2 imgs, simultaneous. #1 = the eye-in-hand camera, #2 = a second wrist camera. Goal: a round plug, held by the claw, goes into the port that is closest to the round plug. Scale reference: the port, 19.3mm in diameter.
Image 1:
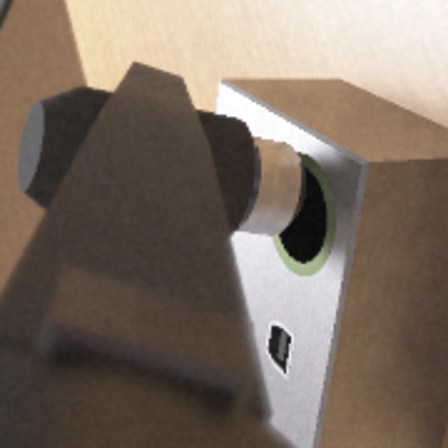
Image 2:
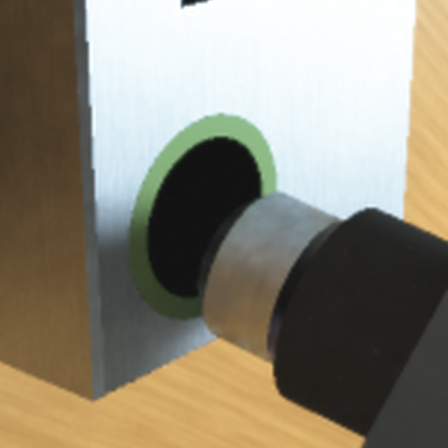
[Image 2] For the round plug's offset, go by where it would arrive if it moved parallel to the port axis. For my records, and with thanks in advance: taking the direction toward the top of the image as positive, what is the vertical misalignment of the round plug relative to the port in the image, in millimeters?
-3.1 mm
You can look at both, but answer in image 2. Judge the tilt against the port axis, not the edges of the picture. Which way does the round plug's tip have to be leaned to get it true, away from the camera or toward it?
Away
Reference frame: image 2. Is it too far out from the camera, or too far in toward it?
Too far out from the camera, 3.5 mm.
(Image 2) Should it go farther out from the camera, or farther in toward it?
Farther in toward the camera, 3.5 mm.
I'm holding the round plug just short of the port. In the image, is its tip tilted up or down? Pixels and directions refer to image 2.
Up
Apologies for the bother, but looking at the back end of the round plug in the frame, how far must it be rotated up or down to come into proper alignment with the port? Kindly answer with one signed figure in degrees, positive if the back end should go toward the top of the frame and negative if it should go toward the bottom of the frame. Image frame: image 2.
+5°
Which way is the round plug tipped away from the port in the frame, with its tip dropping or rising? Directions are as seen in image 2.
rising
